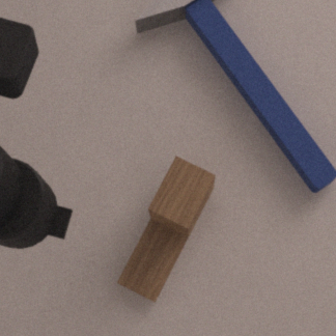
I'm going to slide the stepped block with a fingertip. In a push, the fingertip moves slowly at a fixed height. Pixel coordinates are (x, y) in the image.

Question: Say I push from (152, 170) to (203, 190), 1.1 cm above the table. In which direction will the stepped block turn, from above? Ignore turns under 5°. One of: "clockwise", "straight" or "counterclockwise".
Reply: clockwise
